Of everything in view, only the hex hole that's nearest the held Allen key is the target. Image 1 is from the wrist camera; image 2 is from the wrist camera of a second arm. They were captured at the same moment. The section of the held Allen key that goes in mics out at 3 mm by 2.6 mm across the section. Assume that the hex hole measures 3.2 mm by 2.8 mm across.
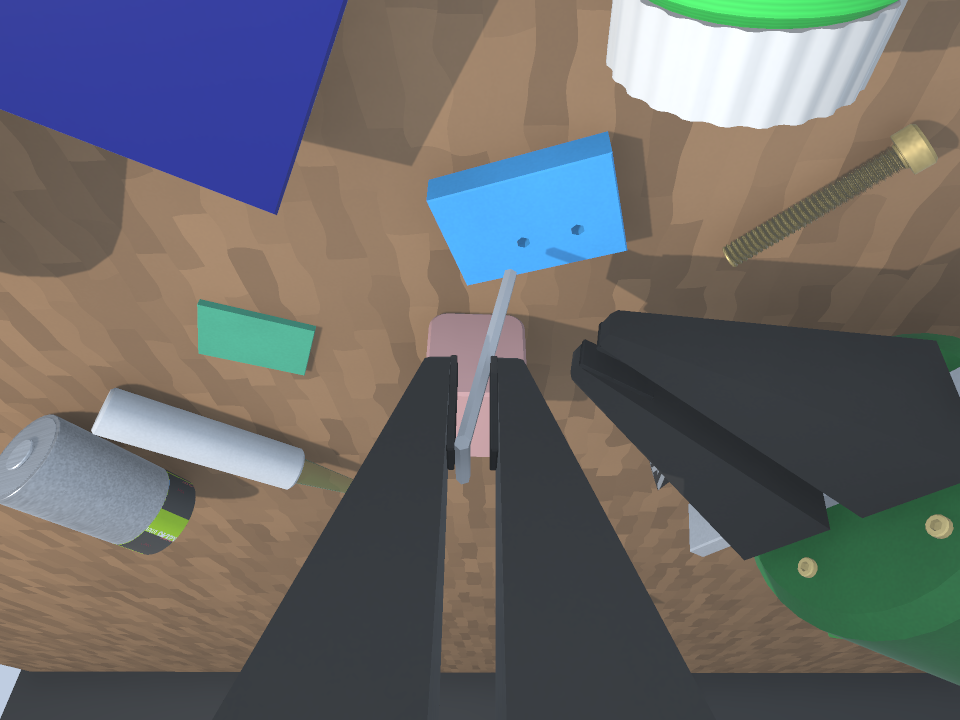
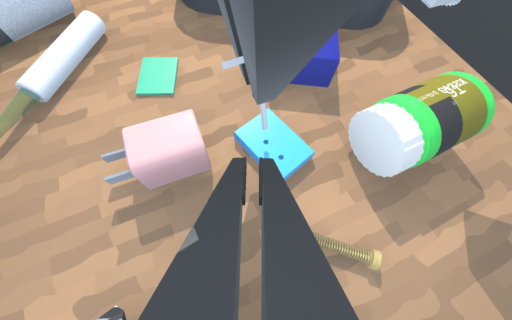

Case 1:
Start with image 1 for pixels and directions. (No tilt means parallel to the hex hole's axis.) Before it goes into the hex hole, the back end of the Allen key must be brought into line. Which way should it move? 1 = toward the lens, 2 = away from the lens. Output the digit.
1

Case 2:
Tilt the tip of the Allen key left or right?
Left

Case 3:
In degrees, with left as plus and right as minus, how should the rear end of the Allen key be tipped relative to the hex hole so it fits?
-13°

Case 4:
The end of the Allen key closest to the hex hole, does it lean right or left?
It leans right.

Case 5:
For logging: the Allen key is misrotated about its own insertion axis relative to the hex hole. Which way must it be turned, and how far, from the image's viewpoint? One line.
counterclockwise 19 degrees

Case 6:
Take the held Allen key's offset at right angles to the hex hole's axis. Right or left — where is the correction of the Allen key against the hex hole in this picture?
Right
